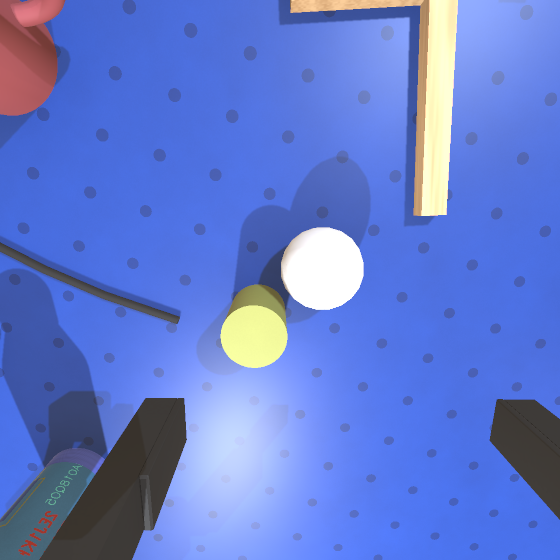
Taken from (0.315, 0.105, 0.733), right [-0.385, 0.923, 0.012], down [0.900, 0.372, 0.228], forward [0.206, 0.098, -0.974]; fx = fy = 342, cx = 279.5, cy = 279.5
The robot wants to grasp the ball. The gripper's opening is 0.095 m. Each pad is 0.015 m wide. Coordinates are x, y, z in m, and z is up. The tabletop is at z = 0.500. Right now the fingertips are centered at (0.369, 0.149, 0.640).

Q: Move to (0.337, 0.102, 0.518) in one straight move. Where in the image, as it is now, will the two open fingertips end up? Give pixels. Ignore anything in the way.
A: (181, 230) and (333, 231)

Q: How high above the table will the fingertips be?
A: 0.018 m

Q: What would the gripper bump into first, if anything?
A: The ball

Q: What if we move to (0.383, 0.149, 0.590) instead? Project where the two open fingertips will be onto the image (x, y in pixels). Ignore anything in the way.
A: (203, 377) and (409, 378)

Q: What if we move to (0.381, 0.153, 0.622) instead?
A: (198, 421) and (455, 422)

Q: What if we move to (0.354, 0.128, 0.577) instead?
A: (189, 296) and (389, 297)

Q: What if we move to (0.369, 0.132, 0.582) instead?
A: (183, 330) and (385, 331)

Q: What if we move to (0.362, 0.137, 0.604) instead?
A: (187, 339) and (421, 341)

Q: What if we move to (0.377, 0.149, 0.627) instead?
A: (187, 414) and (457, 415)

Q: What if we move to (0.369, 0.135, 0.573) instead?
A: (194, 325) and (386, 326)
